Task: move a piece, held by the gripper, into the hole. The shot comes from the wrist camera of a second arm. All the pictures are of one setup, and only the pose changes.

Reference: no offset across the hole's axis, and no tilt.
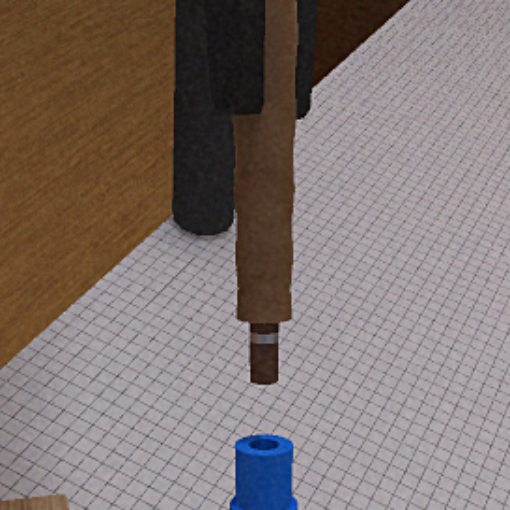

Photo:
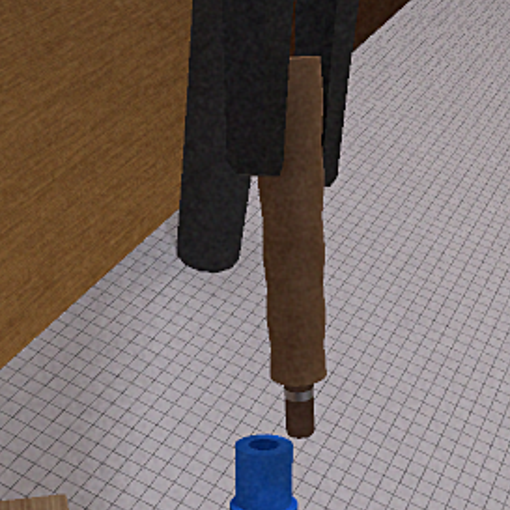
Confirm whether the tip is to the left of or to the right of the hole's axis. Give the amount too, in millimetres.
8.3 mm right
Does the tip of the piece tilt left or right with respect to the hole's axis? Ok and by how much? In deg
4 degrees right
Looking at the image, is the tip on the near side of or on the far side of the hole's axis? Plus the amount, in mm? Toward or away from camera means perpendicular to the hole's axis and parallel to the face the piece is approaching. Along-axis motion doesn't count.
5.1 mm to the near side
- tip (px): x=300, y=432
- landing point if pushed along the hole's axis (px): x=299, y=452

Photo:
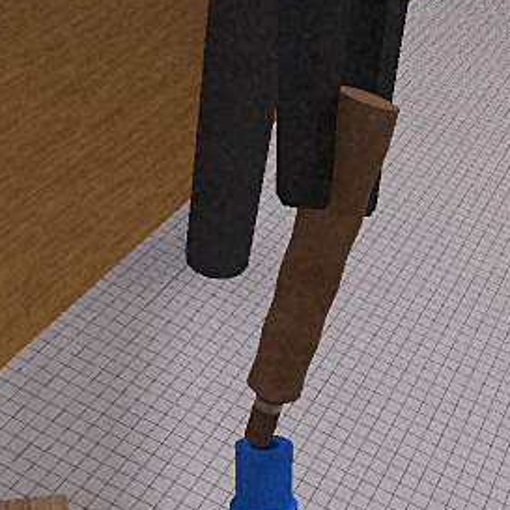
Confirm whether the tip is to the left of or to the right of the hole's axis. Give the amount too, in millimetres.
1.5 mm left
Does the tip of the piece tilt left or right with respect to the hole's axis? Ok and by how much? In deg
15 degrees left
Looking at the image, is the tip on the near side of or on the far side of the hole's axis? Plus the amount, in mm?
3.4 mm to the near side
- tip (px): x=257, y=438
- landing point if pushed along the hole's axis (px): x=257, y=449
